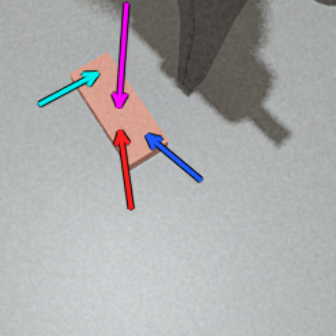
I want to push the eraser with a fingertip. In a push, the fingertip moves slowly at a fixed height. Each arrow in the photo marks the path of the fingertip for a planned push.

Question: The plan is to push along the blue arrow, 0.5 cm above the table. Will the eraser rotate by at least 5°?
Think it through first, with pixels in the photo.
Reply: The push goes from (200, 179) to (148, 136).
In the photo, it goes mostly left.
The center of mass is at (118, 111).
The push's line passes through the center of mass.
Pushing left, through the center of mass, slides it with almost no turn.
Answer: No
